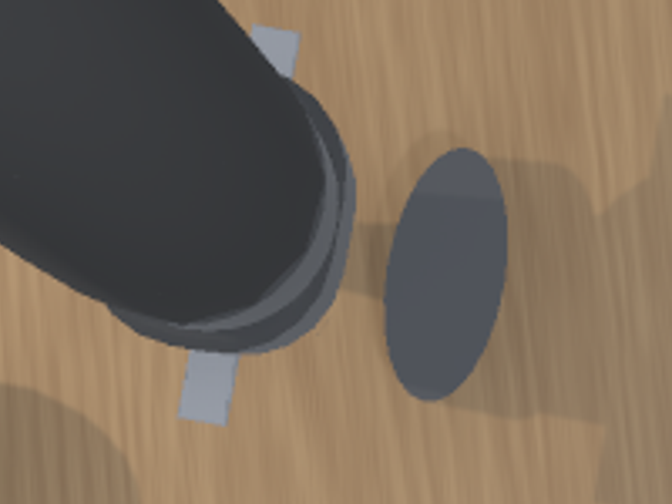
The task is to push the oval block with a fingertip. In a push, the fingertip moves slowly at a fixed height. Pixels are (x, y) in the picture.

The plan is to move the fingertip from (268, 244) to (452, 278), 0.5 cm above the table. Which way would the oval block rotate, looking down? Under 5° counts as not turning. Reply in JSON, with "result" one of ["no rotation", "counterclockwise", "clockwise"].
{"result": "no rotation"}

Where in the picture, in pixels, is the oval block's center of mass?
(446, 275)
